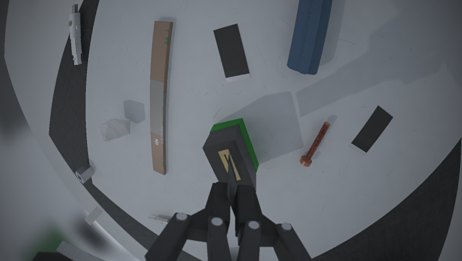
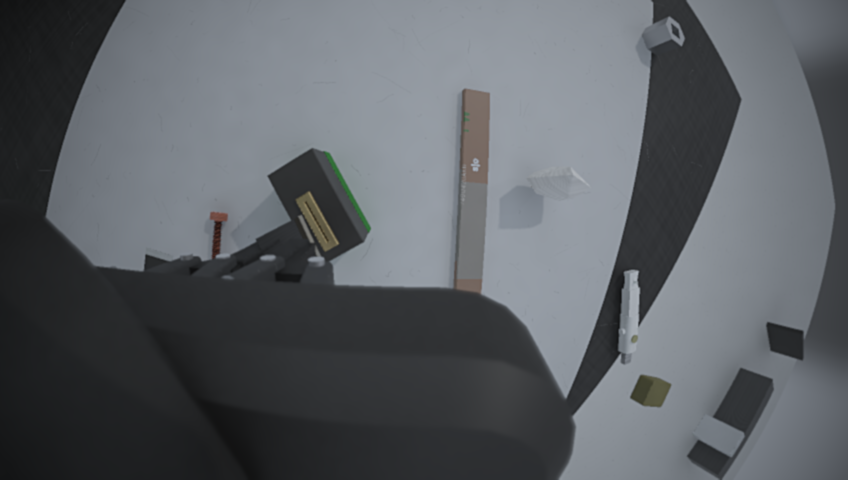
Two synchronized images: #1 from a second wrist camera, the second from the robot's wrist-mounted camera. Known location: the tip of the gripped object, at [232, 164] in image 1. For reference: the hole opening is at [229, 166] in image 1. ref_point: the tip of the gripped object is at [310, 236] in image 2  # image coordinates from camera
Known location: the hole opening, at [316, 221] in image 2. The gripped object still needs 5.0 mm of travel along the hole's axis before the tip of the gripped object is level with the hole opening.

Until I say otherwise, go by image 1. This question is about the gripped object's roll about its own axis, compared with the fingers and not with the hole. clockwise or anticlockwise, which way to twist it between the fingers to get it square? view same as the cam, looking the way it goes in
clockwise
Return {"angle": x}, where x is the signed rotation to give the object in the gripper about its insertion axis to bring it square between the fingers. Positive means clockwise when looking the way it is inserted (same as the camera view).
{"angle": 23}
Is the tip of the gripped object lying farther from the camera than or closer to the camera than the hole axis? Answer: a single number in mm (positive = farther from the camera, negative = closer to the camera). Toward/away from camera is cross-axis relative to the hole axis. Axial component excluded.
-6.0
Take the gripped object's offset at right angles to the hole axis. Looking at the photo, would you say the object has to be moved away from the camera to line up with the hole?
Yes
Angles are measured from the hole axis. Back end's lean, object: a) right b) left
a
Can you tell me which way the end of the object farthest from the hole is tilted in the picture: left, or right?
Right
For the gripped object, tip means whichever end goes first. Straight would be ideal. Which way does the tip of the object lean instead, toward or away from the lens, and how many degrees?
Away from the lens, 3°
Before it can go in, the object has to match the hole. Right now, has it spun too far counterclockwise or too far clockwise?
clockwise
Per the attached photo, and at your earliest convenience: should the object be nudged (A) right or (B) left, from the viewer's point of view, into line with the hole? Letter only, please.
B
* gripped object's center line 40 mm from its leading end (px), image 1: [232, 202]
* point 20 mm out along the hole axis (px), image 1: [226, 183]
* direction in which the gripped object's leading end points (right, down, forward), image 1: [0.00, -0.34, 0.94]
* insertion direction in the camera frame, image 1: [0.10, -0.38, 0.92]
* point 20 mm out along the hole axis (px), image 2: [306, 228]
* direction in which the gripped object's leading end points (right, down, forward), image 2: [0.00, -0.21, 0.98]
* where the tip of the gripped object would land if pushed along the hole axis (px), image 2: [313, 234]
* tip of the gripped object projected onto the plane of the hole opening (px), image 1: [233, 160]
